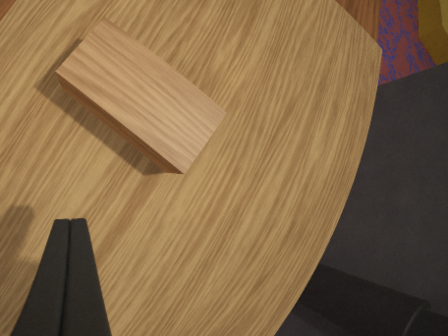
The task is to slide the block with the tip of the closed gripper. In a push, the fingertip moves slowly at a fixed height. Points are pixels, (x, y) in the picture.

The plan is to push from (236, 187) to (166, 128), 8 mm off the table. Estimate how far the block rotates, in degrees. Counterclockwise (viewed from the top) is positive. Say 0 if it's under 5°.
0
